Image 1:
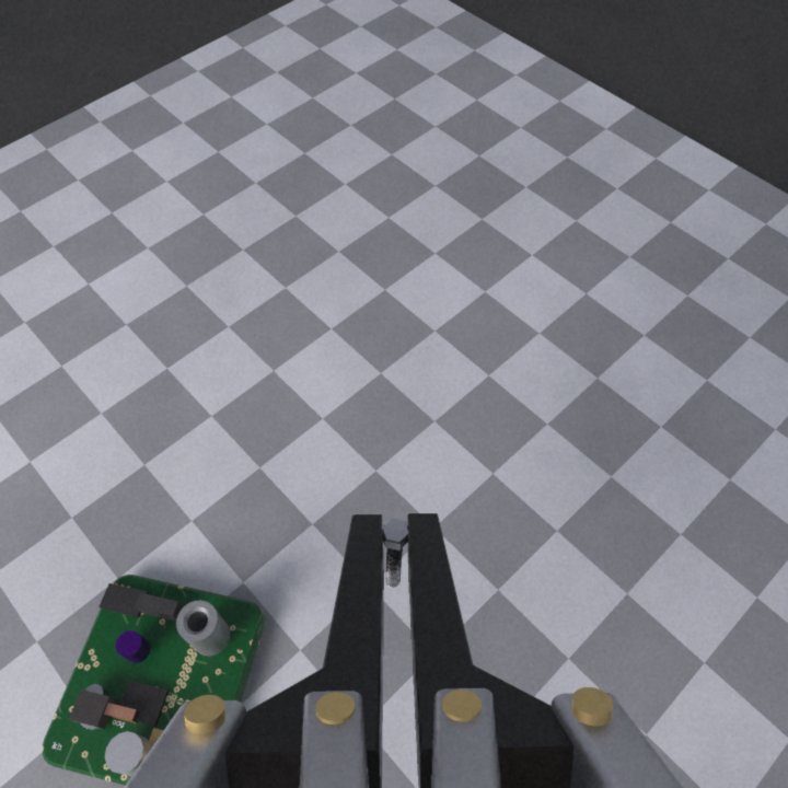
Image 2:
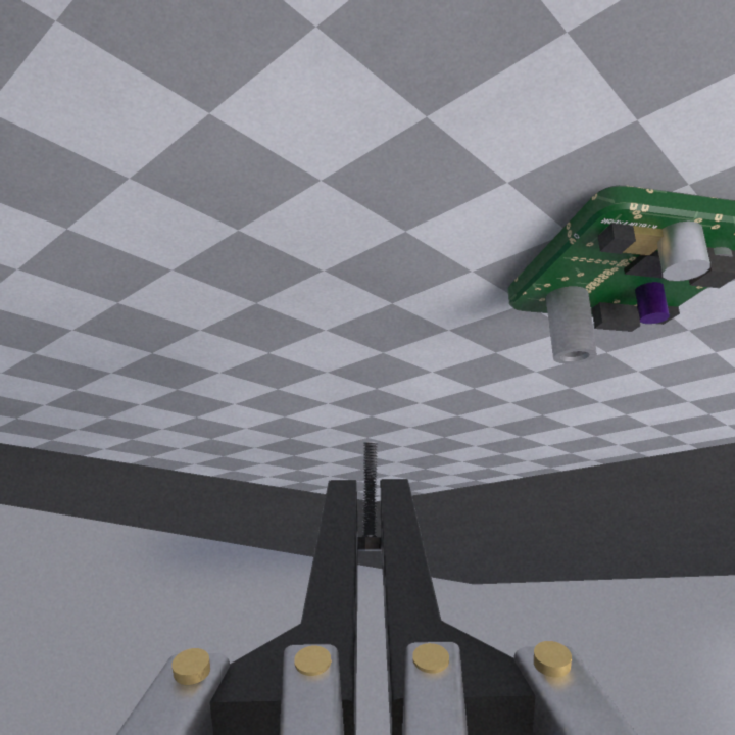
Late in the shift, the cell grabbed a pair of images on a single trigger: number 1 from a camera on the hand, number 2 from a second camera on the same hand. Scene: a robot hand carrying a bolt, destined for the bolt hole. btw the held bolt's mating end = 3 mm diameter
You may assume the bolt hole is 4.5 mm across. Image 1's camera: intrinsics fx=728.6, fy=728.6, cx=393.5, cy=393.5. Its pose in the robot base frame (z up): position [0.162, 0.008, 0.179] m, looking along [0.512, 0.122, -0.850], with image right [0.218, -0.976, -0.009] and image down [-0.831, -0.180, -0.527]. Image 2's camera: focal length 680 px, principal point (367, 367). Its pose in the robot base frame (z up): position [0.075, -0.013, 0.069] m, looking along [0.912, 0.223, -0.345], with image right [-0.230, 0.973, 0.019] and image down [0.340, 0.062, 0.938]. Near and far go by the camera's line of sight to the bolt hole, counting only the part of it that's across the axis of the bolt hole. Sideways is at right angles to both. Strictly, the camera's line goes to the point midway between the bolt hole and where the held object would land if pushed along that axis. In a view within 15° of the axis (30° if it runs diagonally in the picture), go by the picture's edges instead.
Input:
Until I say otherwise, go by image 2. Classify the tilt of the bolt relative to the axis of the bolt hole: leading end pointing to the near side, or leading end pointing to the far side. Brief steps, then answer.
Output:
If it were straight, the bolt would be seen about 76° from end-on
It's seen about 83° from end-on
Its back end leans 83 - 76 = 7° to the far side, so its leading end points to the near side
Answer: Near side
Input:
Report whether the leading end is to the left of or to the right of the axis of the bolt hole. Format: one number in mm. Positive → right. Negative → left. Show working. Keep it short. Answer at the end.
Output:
Leading end at (370, 442), bolt hole at (574, 356)
Gap along the axis ≈ 16.8 mm
Pushed straight in, it lands at (369, 365)
Its miss has a component of 205.9 px left
Scale that way ≈ 4.82 px/mm
Offset = 205.9 / 4.82 = 42.7 mm
Answer: -42.7
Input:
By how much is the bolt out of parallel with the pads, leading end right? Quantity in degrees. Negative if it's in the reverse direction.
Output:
+2
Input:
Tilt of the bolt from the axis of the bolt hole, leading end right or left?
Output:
Right
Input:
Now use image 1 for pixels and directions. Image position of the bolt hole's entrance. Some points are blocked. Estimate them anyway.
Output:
(196, 620)
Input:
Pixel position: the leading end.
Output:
(392, 581)
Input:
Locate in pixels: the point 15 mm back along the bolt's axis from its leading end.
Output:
(394, 546)
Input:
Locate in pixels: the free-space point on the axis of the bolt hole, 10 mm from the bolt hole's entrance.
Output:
(185, 607)
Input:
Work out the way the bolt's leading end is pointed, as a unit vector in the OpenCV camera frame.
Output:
[-0.02, 0.62, 0.78]
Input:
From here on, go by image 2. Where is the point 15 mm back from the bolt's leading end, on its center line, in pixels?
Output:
(369, 517)
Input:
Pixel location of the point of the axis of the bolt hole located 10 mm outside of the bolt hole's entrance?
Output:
(581, 402)
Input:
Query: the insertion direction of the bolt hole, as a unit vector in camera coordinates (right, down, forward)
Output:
[-0.02, -0.94, 0.35]
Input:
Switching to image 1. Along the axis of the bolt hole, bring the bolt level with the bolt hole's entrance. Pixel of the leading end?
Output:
(393, 604)
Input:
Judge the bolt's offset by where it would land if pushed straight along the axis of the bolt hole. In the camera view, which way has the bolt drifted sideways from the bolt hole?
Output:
To the right
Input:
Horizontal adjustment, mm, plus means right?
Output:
-39.4 mm
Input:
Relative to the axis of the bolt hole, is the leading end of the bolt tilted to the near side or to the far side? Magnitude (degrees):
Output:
5 degrees to the near side
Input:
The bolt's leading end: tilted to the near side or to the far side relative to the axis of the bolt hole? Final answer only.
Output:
Near side
